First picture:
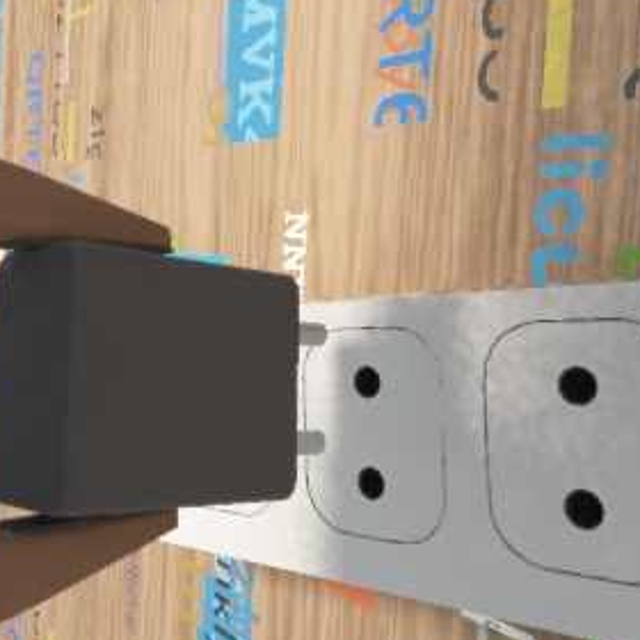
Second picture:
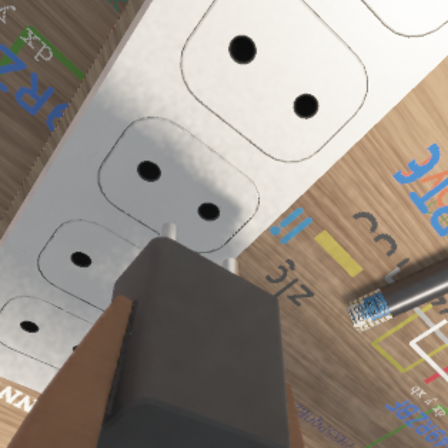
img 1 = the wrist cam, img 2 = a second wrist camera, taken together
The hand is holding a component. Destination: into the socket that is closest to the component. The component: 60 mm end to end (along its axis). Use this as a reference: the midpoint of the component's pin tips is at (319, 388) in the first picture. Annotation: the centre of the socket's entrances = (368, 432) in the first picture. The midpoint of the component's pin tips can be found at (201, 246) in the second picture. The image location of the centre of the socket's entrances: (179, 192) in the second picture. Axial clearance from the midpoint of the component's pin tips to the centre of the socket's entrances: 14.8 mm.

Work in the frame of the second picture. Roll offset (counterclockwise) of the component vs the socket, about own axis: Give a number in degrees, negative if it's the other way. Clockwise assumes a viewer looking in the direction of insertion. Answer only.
0
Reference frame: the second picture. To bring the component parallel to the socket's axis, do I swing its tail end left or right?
Left
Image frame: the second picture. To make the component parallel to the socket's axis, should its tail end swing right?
No
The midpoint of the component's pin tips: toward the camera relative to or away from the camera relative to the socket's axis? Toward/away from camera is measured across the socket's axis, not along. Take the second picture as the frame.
Away
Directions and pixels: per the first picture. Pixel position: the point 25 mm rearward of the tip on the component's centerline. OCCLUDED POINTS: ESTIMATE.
(216, 383)
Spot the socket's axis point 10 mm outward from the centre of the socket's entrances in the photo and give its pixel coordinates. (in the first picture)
(335, 437)
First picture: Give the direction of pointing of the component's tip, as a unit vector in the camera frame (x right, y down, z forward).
[0.77, 0.09, 0.63]
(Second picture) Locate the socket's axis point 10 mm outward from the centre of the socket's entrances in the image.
(175, 214)
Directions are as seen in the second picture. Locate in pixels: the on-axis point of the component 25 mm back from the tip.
(198, 317)
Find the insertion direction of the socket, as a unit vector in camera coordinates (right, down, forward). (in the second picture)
[0.00, -0.77, 0.64]
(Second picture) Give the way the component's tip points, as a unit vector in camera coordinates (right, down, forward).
[-0.07, -0.79, 0.61]
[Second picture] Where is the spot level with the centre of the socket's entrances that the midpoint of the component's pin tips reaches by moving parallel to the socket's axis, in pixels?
(206, 212)
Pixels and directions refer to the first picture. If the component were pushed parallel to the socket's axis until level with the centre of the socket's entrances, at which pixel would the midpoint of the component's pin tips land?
(369, 384)
